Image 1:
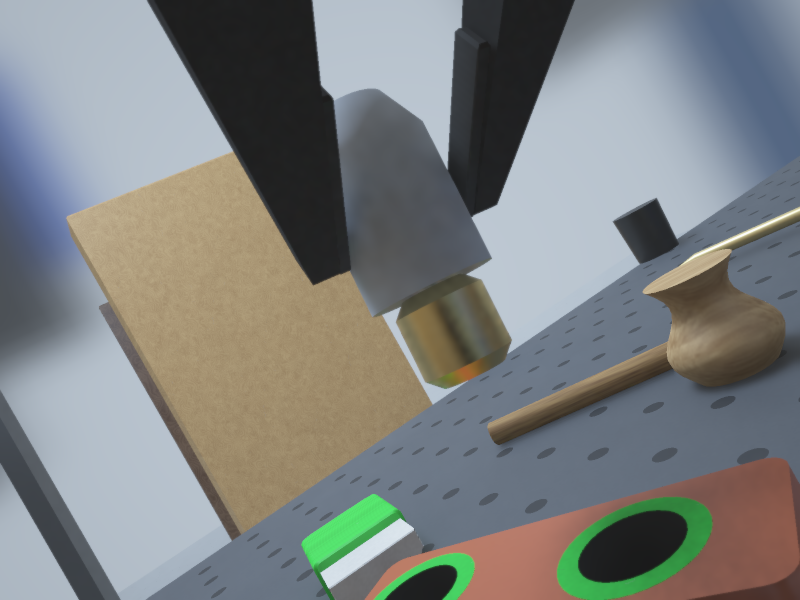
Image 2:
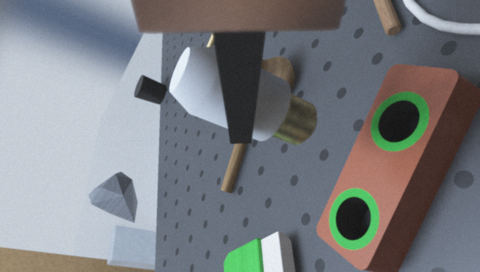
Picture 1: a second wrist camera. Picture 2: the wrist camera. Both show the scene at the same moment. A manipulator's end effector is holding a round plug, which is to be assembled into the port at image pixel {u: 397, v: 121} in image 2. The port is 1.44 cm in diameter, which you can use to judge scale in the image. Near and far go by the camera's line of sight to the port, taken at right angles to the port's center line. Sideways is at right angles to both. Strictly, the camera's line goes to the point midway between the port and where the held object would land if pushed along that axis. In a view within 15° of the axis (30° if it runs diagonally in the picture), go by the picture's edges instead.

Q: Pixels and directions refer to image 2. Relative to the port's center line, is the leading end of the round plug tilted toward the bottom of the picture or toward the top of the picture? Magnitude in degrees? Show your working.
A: Leading end at (306, 126)
30 mm back along its center line: (223, 89)
If it were straight, that would be at (226, 91)
The difference has a component of 0.2 px toward the top of the picture
At about 3.63 px/mm, that's 0.2 / 3.63 = 0.1 mm
Its rear end leans asin(0.1 / 30) = 0° that way
So: 0 degrees
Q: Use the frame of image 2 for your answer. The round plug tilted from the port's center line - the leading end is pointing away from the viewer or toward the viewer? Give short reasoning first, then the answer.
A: If it were straight, the round plug would be seen about 51° from end-on
It's seen about 56° from end-on
Its rear end leans 56 - 51 = 5° away from the viewer, so its leading end points toward the viewer
So: Toward
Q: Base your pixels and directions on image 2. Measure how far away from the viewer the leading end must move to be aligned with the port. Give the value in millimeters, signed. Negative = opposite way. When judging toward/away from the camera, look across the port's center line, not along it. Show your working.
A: Image 2: leading end at (306, 126), port at (397, 121)
Image 1: leading end at (474, 373), port at (631, 544)
Let g be the gap along the axis, d the offset away from image 2's camera, and s the offset downward in image 2
s ≈ 13.7 mm
In image 2 it looks 21.8 mm out along the axis: 0.63 g + 0.77 d - 0.07 s = 21.8
In image 1 it looks 29.1 mm out along the axis: 0.89 g + 0.4 d + 0.22 s = 29.1
Solving: g = 25.3 mm, d = 8.8 mm
So: -8.8
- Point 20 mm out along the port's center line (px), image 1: (551, 403)
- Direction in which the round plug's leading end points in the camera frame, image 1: [0.44, 0.89, -0.06]
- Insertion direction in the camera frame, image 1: [0.49, 0.87, 0.01]
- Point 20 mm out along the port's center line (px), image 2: (357, 99)
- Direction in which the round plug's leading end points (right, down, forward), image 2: [0.85, 0.33, 0.41]
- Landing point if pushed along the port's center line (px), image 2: (358, 148)
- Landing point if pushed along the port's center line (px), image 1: (559, 524)
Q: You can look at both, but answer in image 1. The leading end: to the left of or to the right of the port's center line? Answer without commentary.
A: Left
